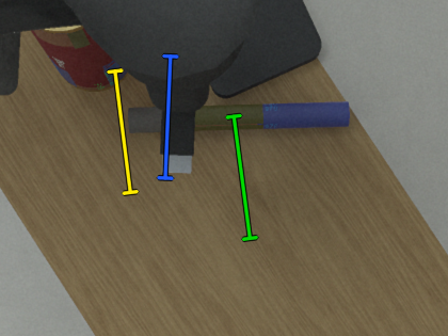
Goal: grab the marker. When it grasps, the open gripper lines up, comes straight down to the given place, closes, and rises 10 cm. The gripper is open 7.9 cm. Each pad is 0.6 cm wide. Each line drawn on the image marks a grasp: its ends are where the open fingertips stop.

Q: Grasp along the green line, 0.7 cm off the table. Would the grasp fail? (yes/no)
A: yes
